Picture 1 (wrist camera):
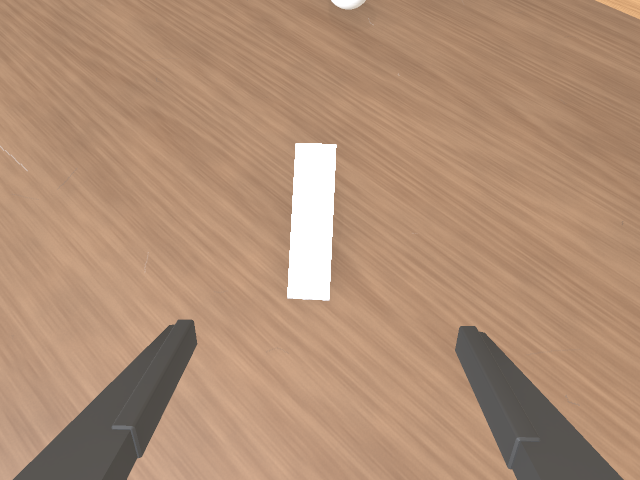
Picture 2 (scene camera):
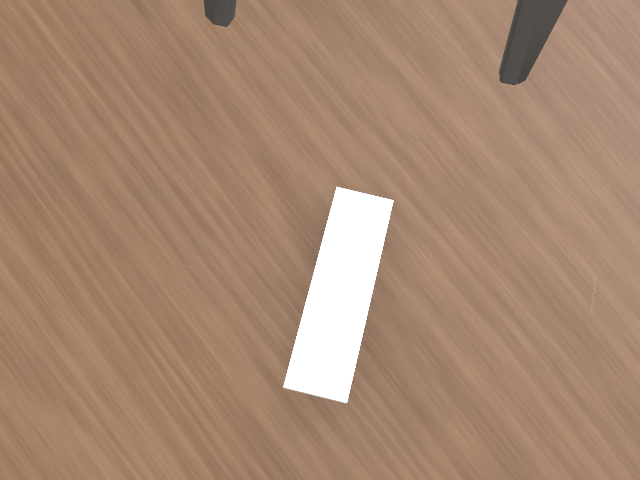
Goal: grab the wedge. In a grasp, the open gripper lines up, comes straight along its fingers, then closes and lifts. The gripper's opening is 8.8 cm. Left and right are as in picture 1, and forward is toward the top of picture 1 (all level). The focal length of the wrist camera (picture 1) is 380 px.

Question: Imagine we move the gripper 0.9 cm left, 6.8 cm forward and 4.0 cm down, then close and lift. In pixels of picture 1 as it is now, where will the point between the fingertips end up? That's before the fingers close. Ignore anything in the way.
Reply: [307, 219]

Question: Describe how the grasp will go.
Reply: The fingers miss it, and close on air.

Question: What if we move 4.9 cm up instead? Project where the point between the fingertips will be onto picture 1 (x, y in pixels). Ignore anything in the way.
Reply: [326, 286]

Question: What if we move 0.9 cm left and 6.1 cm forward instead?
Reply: [301, 184]

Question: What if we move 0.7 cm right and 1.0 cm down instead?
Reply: [344, 340]

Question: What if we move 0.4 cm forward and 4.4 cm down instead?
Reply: [325, 348]

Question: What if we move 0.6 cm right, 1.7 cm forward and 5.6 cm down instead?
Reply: [337, 325]

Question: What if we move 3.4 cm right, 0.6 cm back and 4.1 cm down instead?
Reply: [404, 370]

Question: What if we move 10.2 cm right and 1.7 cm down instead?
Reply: [598, 344]
